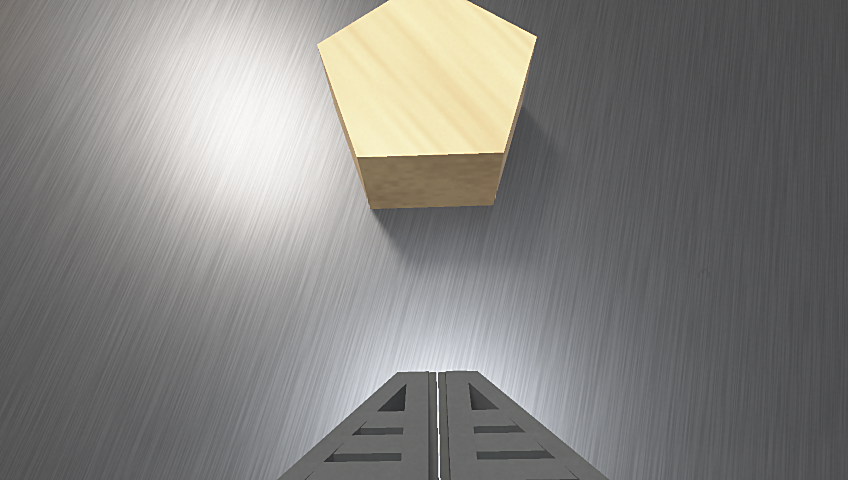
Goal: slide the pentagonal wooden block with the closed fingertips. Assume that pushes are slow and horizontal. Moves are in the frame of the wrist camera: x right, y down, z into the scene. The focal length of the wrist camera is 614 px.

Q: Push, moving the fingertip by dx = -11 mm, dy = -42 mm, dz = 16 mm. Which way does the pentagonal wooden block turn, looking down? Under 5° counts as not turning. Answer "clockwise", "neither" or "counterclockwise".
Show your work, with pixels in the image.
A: The push goes from [437, 395] to [374, 134].
In the image, it goes mostly up.
The center of mass is at [428, 104]. Projected to the push's height, it's at [428, 89].
The push's line passes left of the center of mass.
Pushing up, left of the center of mass, turns it clockwise.
Answer: clockwise
